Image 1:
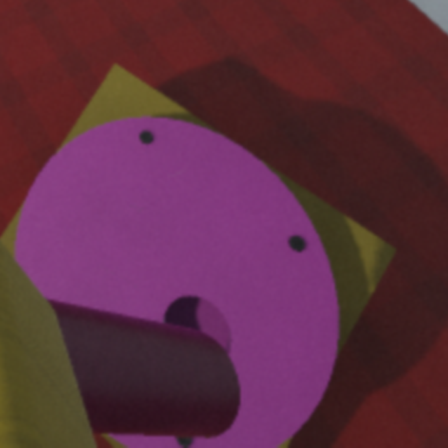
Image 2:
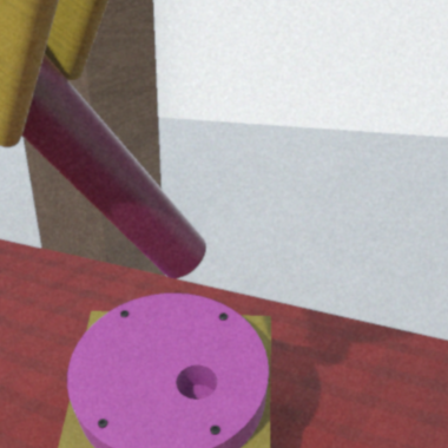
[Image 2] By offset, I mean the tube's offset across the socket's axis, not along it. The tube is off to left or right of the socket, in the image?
Left
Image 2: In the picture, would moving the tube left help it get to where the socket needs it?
No
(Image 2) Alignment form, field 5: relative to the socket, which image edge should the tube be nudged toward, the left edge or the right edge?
Right edge
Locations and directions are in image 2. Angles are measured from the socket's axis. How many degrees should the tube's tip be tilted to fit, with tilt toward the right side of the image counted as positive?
-28°
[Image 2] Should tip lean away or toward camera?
toward
